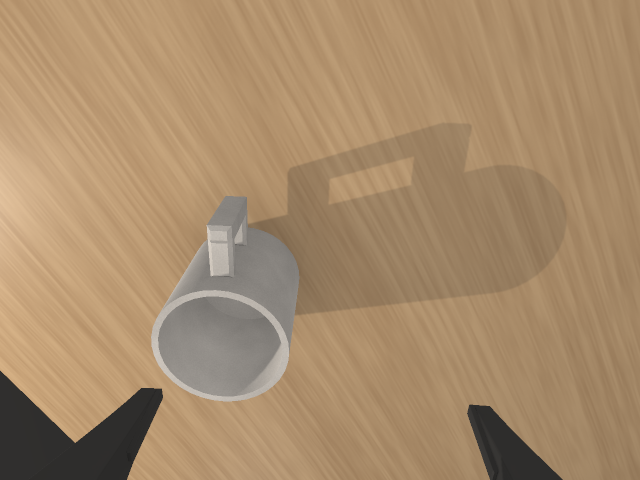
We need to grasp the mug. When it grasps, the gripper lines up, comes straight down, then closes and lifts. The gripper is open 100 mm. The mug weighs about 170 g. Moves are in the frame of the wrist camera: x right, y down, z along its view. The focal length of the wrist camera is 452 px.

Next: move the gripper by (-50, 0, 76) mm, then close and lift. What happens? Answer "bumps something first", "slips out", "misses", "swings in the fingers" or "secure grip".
misses
